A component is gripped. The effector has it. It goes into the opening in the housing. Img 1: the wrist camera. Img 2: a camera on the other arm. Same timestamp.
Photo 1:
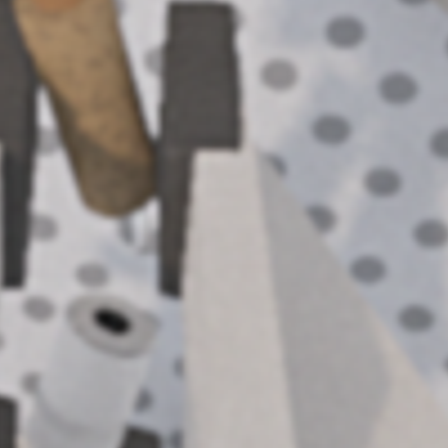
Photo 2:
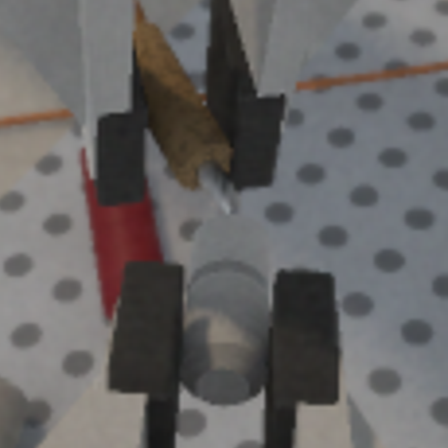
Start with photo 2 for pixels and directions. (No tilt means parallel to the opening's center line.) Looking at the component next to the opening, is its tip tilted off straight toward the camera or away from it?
Its tip is tilted off away from the camera.
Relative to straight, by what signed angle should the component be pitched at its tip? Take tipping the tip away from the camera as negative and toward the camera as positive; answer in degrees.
+17°
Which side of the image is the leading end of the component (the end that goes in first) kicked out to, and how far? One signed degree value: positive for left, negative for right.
-29°
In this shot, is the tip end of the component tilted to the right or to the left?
It's tilted to the right.
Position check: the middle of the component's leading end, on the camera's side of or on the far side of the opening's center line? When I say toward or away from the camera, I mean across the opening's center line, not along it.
Far side
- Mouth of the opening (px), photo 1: (112, 321)
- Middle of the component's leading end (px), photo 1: (137, 240)
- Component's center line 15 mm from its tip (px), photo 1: (104, 130)
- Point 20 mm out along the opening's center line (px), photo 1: (174, 147)
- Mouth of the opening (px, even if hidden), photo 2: (231, 242)
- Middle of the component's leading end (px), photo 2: (233, 213)
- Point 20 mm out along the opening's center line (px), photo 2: (237, 147)
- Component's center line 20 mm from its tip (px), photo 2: (168, 102)
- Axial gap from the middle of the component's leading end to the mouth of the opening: 8 mm
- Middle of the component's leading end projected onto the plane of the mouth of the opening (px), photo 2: (231, 254)
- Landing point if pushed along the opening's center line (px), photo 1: (112, 309)
